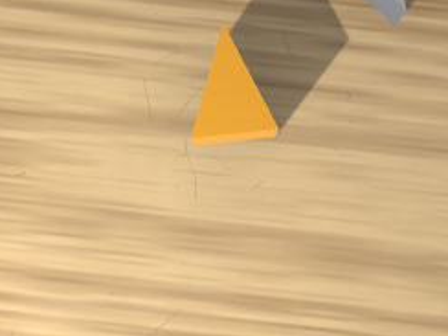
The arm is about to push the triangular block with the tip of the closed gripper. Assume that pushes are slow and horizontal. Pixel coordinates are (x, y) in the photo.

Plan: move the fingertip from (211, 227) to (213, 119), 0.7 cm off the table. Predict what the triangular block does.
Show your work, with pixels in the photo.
In the photo, it goes mostly up.
The center of mass is at (231, 101).
The push's line passes left of the center of mass.
Pushing up, left of the center of mass, turns it clockwise.
Answer: It slides, and turns clockwise by about 25° (seen from above).
